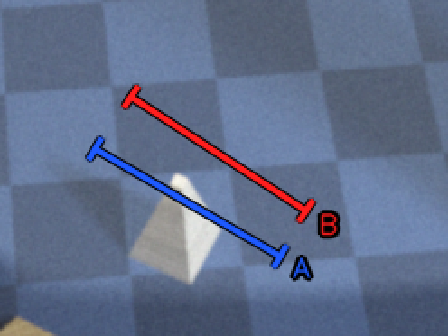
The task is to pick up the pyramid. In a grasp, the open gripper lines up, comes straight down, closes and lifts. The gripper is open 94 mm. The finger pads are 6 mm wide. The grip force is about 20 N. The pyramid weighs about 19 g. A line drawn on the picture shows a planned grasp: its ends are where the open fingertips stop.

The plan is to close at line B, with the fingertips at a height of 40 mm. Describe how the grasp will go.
The fingers miss it, and close on air.
